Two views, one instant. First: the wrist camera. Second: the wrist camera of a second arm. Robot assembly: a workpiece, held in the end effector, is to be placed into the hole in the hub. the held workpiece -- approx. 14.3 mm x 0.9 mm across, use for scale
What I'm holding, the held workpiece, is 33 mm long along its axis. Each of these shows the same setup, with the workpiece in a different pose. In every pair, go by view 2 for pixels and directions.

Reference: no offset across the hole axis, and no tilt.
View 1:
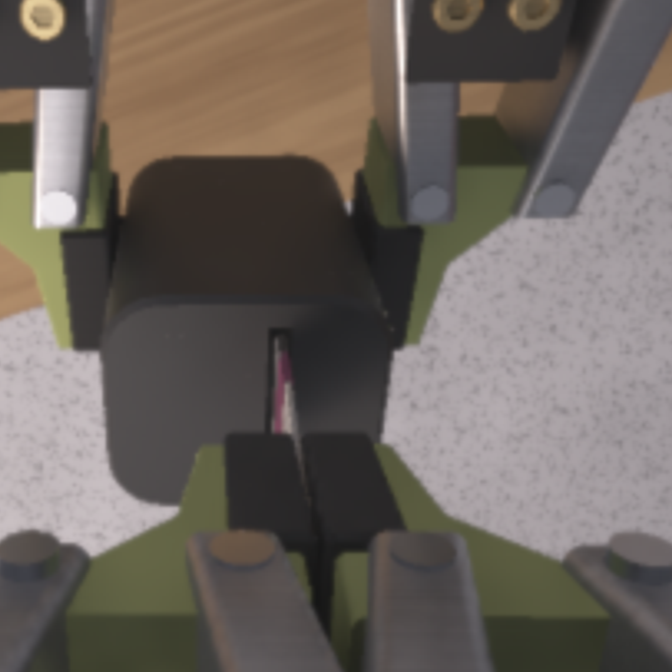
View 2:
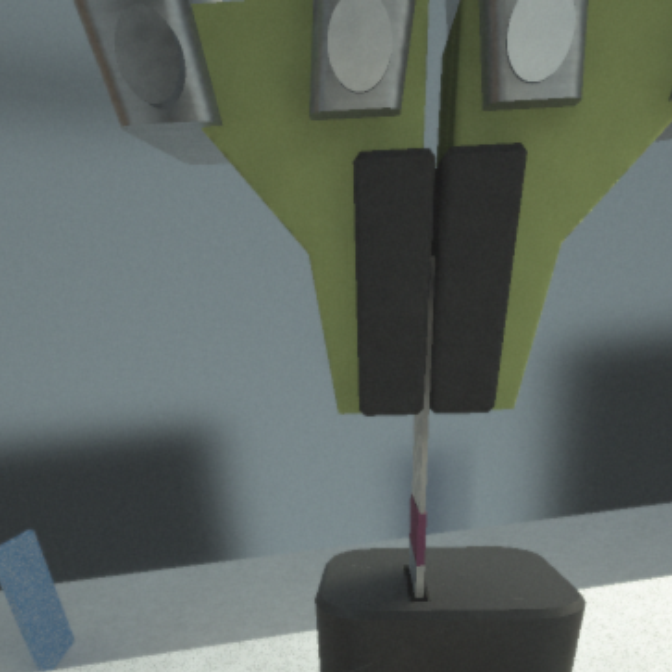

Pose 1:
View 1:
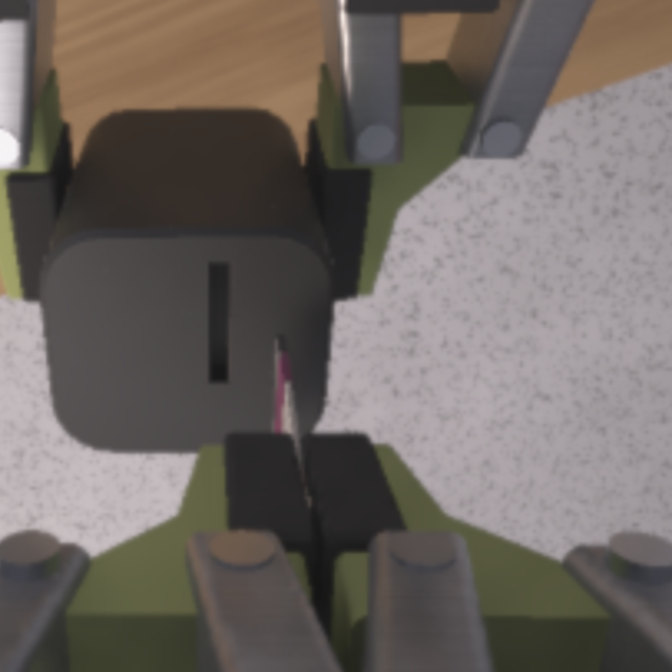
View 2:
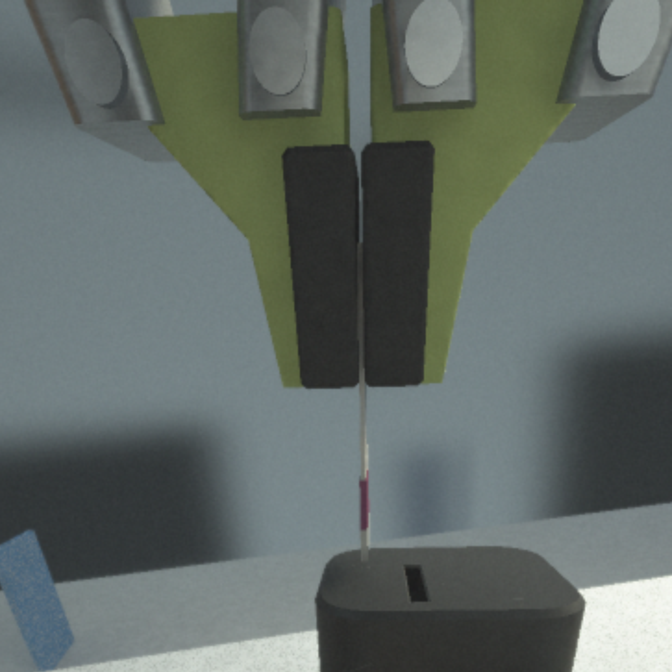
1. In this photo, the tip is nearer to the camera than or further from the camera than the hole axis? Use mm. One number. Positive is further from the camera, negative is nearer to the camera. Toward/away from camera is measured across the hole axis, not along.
6.7
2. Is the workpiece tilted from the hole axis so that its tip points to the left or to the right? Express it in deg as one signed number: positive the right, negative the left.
0
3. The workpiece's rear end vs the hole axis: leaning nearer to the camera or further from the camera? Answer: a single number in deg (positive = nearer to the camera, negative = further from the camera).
0
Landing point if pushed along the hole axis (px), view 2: (365, 567)

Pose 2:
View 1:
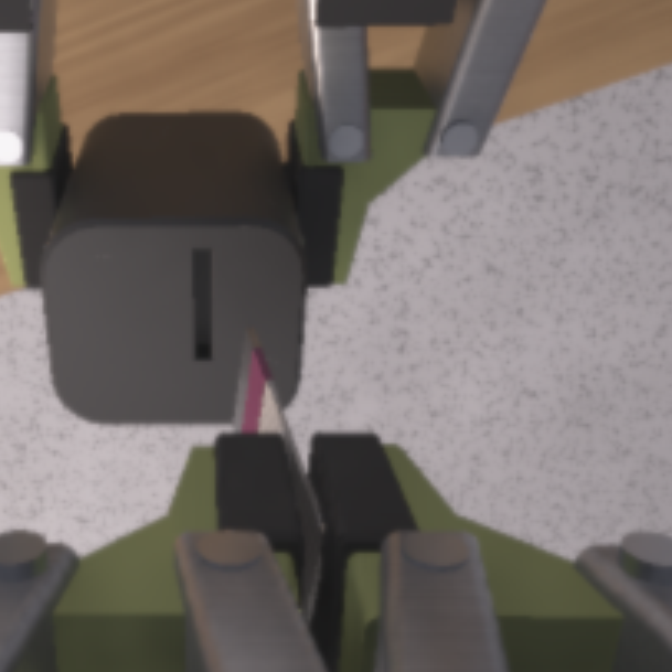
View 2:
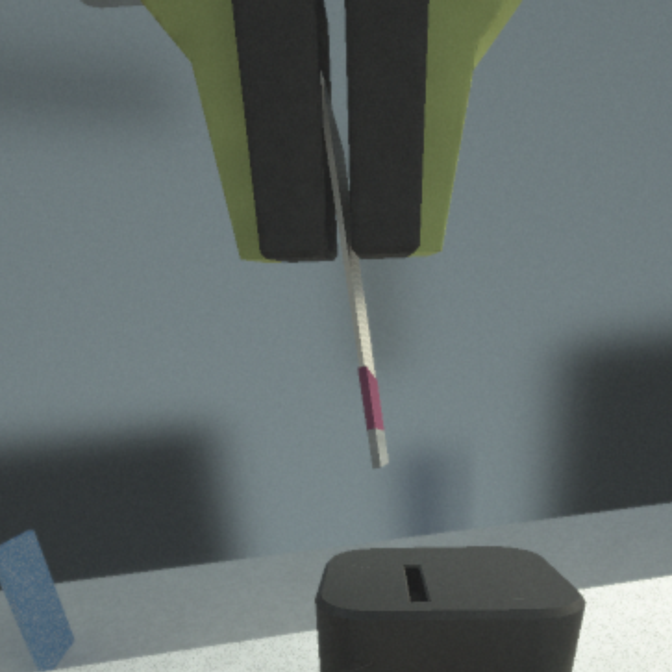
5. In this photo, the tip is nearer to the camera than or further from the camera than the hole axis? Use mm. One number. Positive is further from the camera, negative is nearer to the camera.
2.2
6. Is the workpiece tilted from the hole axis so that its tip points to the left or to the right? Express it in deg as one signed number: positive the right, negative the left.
9
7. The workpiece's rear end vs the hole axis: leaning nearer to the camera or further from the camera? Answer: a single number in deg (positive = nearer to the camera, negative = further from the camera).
-4
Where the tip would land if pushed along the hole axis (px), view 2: (381, 576)

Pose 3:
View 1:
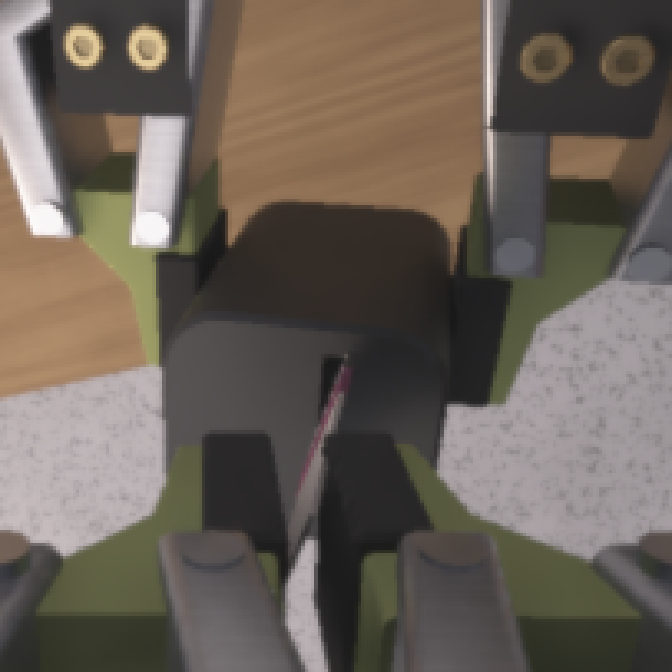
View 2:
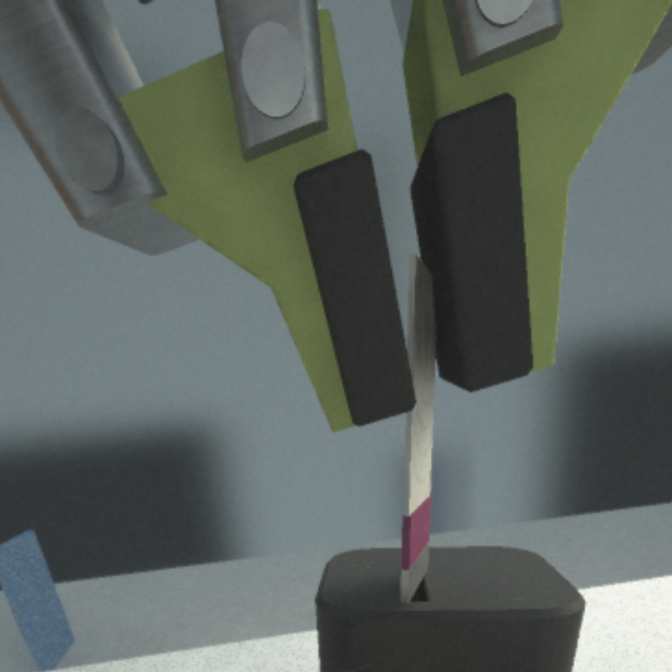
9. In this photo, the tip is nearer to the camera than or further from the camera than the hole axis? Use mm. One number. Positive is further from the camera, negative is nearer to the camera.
-1.7
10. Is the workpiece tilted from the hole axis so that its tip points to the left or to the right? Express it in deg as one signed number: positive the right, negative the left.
0
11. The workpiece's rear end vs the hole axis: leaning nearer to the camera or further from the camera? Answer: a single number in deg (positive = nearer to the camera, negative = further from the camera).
0
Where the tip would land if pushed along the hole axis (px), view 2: (415, 585)
